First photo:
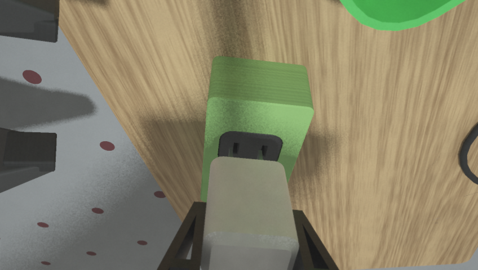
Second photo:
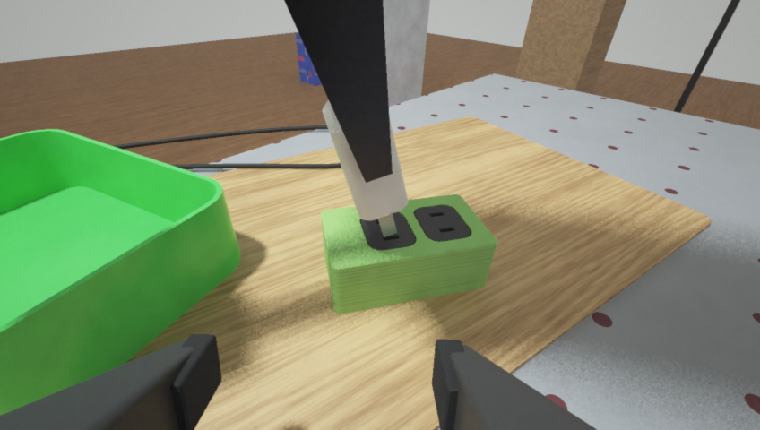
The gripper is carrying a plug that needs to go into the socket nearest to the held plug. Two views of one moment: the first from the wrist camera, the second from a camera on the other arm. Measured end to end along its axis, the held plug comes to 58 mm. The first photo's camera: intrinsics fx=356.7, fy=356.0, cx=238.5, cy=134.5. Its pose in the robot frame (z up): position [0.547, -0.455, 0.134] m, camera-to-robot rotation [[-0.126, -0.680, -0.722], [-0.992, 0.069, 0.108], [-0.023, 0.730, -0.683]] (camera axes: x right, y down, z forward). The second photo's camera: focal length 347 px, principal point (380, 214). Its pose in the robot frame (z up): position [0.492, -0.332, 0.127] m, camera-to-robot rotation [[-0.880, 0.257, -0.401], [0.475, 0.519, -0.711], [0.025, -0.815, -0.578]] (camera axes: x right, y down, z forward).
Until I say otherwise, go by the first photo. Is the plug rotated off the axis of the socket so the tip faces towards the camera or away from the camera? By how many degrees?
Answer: 15 deg away
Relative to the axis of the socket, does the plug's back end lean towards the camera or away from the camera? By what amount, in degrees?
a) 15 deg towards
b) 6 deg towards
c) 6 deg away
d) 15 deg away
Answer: a
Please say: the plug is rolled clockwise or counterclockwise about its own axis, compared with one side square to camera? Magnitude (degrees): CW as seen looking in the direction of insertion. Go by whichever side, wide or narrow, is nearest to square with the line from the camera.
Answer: 9 deg clockwise
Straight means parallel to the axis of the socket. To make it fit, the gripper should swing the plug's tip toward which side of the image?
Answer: Right
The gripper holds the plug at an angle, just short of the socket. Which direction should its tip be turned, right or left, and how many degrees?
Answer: Right, 2 degrees
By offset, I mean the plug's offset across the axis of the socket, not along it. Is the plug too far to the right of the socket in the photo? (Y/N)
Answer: N
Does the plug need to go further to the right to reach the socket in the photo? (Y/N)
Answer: Y
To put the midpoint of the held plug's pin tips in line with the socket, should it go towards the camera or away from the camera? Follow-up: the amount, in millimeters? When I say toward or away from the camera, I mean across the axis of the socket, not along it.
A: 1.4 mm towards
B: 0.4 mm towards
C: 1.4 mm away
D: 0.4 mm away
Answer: C
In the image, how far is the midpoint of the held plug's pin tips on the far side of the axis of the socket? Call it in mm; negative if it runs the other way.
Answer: -1.4
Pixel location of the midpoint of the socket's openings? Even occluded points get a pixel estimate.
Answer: (249, 149)
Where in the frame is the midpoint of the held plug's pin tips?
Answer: (244, 154)
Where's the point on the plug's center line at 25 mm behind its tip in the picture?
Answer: (246, 191)
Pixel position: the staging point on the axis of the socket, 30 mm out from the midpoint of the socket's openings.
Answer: (249, 207)
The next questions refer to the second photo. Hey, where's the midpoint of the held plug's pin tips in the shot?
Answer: (386, 226)
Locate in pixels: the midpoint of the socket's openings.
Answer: (387, 229)
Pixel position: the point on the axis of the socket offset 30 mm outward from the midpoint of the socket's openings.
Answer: (389, 172)
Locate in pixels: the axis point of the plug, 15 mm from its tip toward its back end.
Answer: (379, 200)
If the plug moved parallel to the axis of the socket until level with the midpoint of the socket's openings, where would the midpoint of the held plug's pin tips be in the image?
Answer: (386, 232)
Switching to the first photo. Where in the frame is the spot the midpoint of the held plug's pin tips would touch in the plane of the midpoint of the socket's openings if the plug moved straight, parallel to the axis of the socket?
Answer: (244, 147)
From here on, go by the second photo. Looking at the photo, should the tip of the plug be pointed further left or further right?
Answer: It should be pointed further left.
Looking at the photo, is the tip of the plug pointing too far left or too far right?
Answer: It's pointing too far right.
